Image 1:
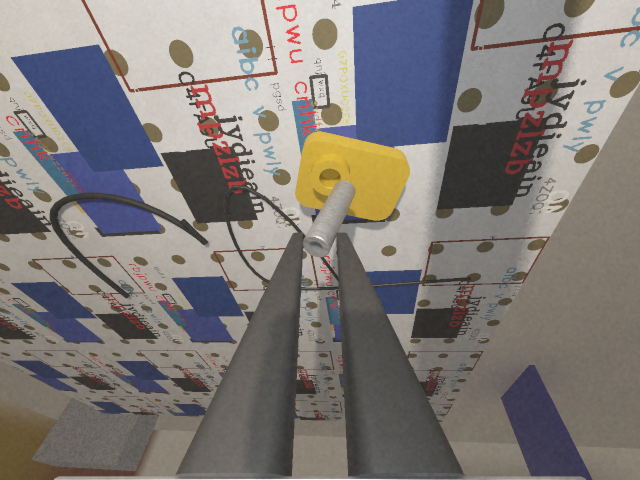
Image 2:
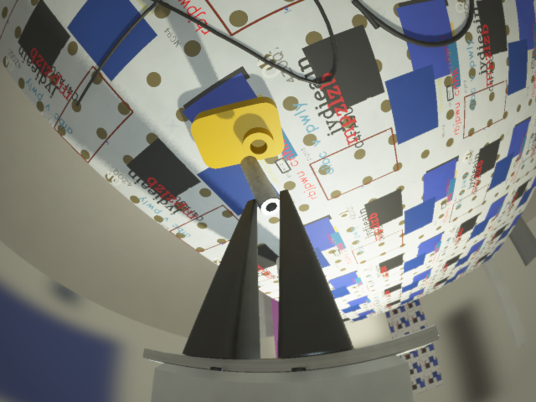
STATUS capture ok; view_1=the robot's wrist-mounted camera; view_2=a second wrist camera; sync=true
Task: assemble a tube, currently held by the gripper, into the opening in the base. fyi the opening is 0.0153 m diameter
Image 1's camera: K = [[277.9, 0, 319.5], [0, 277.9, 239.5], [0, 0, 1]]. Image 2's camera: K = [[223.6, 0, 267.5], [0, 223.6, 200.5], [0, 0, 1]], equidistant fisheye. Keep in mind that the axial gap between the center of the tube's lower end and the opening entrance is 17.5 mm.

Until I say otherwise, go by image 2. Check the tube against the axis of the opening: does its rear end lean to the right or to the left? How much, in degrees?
Right, 14°
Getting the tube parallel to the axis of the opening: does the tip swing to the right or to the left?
Right
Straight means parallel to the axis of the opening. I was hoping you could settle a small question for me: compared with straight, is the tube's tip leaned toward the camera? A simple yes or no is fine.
No
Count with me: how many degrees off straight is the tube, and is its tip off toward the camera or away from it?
5 degrees, away from the camera.
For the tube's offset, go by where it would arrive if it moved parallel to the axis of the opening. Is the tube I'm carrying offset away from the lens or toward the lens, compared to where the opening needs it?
It's offset away from the lens.
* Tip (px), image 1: (344, 190)
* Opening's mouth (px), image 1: (330, 178)
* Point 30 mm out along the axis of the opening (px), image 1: (328, 202)
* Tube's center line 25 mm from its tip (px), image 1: (334, 211)
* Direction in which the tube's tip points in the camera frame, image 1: [0.32, -0.63, 0.71]
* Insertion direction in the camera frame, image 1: [0.06, -0.67, 0.74]
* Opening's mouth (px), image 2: (258, 147)
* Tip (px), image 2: (248, 163)
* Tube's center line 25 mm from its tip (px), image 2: (257, 179)
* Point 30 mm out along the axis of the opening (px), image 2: (259, 166)
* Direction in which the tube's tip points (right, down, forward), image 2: [-0.31, -0.61, 0.73]
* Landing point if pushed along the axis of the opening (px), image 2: (248, 152)
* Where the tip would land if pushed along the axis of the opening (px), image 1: (344, 177)
